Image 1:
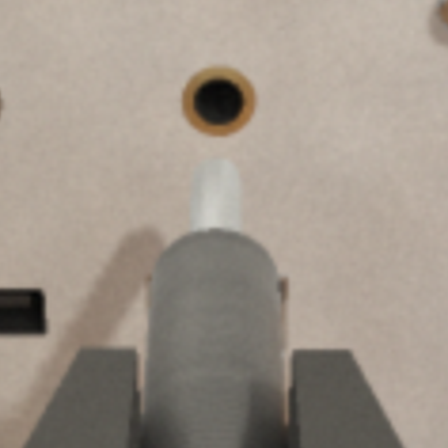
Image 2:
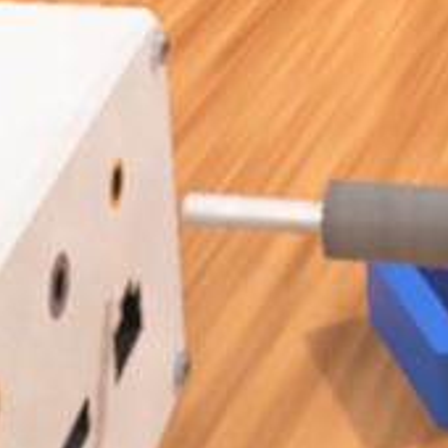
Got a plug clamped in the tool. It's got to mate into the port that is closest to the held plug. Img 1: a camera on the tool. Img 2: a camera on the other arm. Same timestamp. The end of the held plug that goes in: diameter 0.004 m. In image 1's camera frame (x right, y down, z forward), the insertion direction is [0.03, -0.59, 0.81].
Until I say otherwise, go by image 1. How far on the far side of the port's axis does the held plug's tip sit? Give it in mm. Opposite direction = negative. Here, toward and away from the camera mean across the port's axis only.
2.8
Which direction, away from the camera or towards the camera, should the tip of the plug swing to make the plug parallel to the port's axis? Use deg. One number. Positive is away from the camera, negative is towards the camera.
0
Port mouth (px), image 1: (218, 101)
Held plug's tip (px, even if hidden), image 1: (215, 176)
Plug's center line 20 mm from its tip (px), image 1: (214, 299)
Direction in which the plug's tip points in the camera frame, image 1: [0.03, -0.59, 0.81]
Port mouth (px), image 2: (116, 183)
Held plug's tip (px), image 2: (184, 209)
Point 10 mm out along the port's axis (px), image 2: (194, 188)
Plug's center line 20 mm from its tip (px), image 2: (344, 219)
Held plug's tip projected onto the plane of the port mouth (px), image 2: (117, 204)
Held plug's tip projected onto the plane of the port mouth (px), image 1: (216, 132)
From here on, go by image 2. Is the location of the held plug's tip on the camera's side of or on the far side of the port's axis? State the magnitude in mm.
1.3 mm to the far side
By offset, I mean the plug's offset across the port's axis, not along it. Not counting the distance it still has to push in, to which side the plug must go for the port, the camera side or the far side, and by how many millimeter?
To the camera side, 1.3 mm.
